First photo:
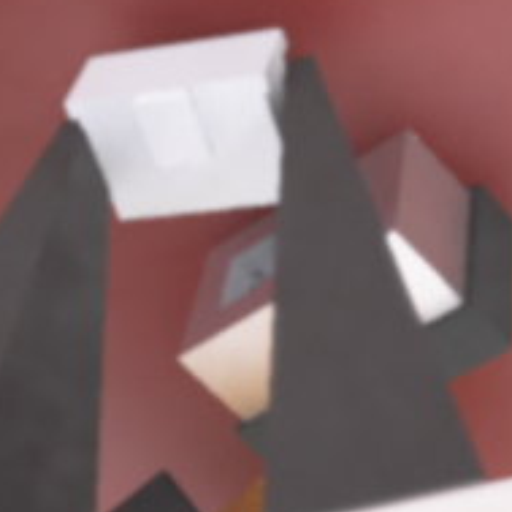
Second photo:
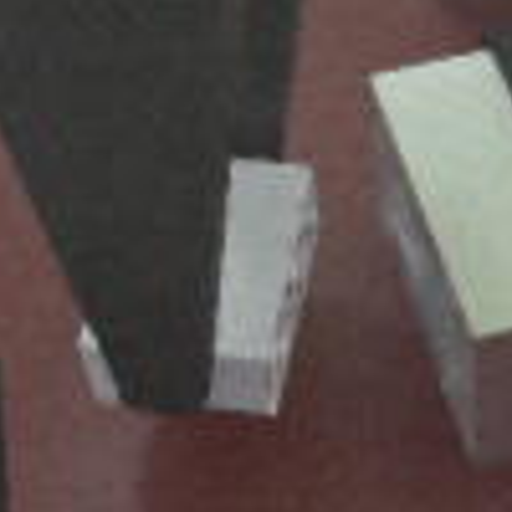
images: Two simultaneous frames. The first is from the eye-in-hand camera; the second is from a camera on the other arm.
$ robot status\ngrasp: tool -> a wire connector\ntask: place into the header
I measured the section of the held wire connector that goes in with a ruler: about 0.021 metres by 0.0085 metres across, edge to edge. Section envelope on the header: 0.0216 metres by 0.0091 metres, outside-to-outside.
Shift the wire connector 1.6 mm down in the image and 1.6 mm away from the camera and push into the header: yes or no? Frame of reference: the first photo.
No. That move goes the wrong way. Tilt the wire connector's rear end 21 deg down in the image and 14 deg away from the camera, pivoting on its leading end. Roll it 3 deg counterclockwise, as seen from its rear end. Move the wire connector 1.6 mm up in the image and 1.6 mm away from the camera. Then push it straight in.
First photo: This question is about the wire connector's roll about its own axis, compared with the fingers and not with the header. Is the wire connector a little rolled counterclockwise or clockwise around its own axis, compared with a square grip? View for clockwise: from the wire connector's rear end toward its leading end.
Clockwise
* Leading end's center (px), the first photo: (218, 188)
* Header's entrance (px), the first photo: (293, 242)
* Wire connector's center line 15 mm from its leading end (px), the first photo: (176, 74)
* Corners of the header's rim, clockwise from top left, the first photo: (231, 259), (369, 174), (362, 224), (218, 309)
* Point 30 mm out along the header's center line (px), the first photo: (112, 61)
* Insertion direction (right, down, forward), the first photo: [0.66, 0.69, 0.30]
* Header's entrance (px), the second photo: (421, 269)
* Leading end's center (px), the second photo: (294, 288)
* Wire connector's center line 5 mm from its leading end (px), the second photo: (239, 282)
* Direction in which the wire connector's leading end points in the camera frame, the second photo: [0.99, 0.09, -0.14]
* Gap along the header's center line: 11.8 mm
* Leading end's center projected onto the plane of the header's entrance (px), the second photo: (422, 257)
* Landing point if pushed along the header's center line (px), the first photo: (287, 257)
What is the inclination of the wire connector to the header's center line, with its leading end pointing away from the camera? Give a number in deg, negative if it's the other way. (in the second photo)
-17
